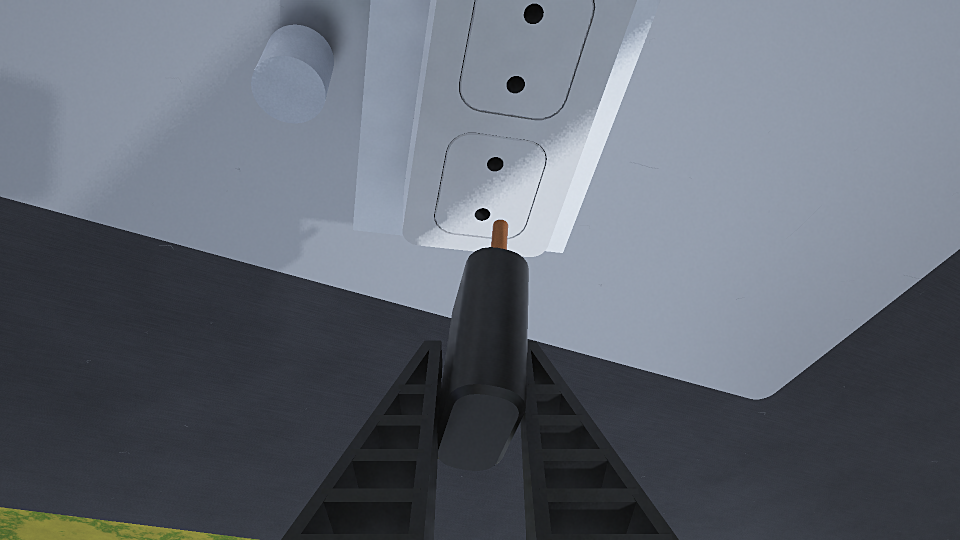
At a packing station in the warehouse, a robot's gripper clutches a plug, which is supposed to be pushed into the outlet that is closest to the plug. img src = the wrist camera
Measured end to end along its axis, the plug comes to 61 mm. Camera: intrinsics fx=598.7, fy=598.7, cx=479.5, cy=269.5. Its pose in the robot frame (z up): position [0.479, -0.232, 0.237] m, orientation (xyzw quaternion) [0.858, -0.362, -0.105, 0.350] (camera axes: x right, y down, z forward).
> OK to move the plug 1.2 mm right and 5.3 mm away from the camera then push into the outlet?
Not yet. That move goes the wrong way. Swing the plug's tail end 8° right, pivoting on its leading end. Shift the plug 1.2 mm right and 5.3 mm towards the camera. Then guide it straight in.

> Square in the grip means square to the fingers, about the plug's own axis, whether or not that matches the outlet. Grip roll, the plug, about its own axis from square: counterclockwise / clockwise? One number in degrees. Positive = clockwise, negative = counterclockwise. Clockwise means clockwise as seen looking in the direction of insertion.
+13

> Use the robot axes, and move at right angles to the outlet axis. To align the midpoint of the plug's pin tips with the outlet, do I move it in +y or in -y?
+y

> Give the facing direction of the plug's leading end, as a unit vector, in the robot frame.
[0.11, -0.10, -0.99]

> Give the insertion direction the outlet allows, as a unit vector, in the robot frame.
[0.00, 0.00, -1.00]

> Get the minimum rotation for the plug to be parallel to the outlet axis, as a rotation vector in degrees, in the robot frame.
[6, 6, 0]
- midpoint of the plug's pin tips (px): [492, 249]
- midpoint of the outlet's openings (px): [488, 190]
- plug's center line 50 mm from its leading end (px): [479, 392]
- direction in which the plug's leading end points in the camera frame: [0.07, -0.68, 0.73]
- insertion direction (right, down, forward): [-0.07, -0.68, 0.73]
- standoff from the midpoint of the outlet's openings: 21.8 mm
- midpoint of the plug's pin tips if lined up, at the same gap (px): [495, 234]
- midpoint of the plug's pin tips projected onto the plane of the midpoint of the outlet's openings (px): [486, 204]
